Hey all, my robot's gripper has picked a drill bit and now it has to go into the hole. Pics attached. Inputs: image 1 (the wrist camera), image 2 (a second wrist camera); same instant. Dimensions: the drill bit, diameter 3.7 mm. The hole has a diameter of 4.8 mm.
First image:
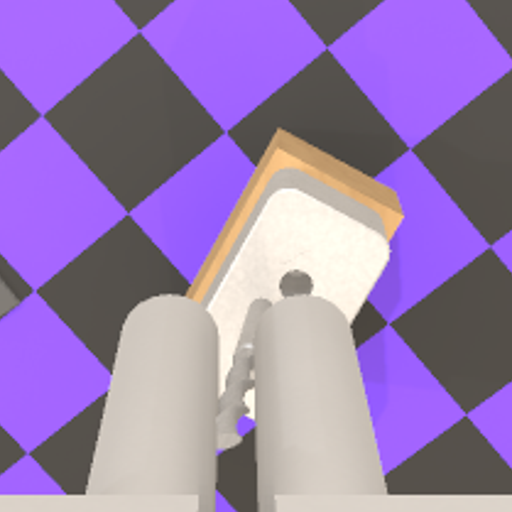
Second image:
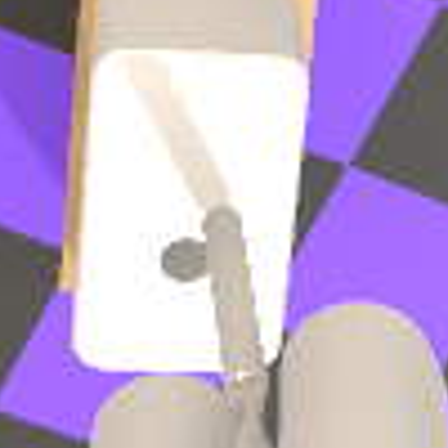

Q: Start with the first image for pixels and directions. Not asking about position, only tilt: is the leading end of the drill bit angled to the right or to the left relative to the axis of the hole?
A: Right
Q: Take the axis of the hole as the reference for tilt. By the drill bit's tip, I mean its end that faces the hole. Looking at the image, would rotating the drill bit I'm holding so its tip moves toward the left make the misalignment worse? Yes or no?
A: No
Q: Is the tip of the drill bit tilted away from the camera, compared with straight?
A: Yes
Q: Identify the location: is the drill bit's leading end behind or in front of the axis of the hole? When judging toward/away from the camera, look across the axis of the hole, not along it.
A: Behind
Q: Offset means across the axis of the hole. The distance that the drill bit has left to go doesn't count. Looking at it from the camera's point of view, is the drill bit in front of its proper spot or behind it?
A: behind
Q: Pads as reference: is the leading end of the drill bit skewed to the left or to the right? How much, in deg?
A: Right, 5.3°
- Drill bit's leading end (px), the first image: (261,309)
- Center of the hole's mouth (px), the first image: (296,285)
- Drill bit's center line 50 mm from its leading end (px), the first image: (226,433)
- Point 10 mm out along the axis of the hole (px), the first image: (296,307)
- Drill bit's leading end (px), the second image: (221,220)
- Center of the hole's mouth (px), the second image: (185,260)
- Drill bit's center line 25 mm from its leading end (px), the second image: (249,402)
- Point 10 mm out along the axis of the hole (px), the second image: (186,327)
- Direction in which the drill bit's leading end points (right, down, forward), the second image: [-0.18, -0.38, 0.91]
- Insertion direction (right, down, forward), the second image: [-0.12, -0.36, 0.93]
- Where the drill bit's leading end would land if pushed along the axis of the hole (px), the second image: (221,212)
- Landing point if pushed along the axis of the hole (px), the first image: (261,307)
